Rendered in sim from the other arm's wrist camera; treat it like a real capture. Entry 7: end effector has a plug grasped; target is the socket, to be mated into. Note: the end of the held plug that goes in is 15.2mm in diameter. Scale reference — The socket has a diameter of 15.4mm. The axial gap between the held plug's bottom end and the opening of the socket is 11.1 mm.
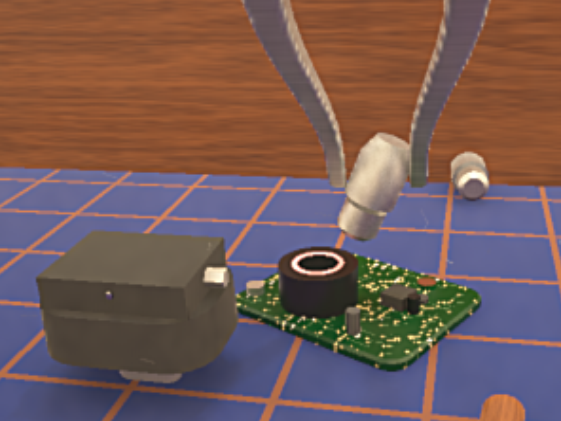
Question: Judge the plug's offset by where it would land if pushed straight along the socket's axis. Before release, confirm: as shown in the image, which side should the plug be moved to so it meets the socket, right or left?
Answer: Left
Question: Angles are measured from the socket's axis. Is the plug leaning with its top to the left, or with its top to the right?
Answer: Top to the right
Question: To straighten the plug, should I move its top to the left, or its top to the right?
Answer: Top to the left
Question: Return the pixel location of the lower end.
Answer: (354, 233)
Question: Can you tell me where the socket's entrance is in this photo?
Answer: (317, 262)
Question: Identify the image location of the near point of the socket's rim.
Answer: (317, 272)
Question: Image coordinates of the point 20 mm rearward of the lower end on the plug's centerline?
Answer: (375, 183)
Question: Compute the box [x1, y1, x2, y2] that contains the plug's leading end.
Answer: [340, 226, 368, 241]
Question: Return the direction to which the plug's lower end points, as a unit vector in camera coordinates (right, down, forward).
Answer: [-0.34, 0.84, 0.42]
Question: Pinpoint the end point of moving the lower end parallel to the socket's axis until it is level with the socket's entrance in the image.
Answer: (354, 261)
